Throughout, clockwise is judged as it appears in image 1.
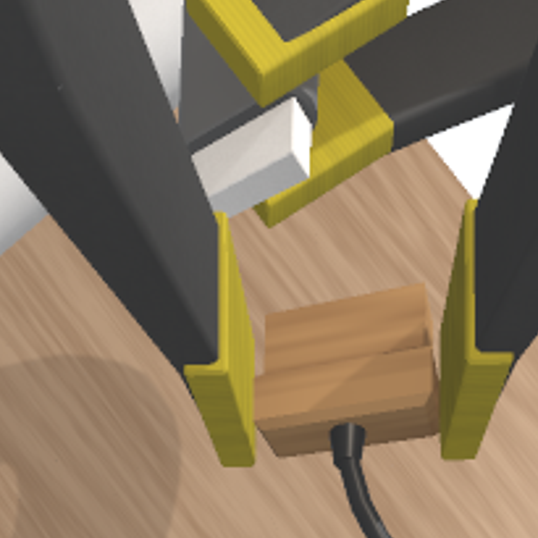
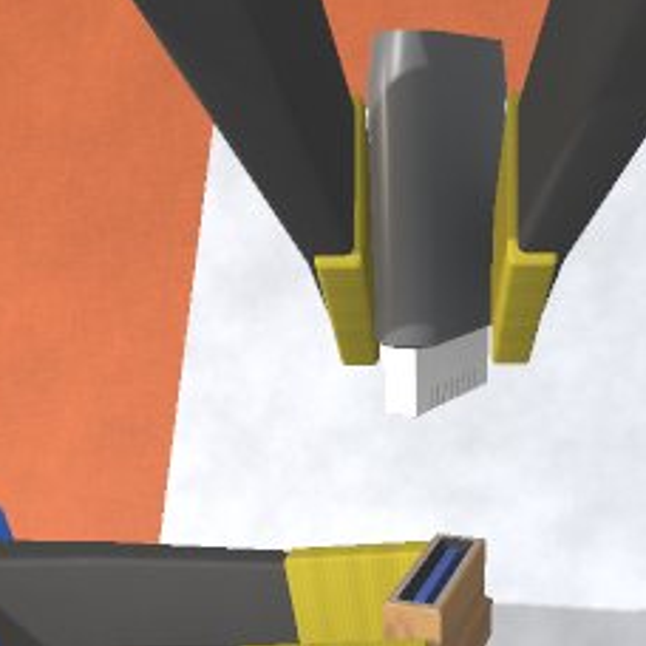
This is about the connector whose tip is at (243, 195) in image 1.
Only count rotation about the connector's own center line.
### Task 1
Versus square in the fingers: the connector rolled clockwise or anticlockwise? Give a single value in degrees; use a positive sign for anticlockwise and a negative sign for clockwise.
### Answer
31
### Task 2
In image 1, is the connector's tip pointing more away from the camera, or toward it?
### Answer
Toward
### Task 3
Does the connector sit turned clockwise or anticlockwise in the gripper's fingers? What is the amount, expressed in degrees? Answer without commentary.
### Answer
31° anticlockwise
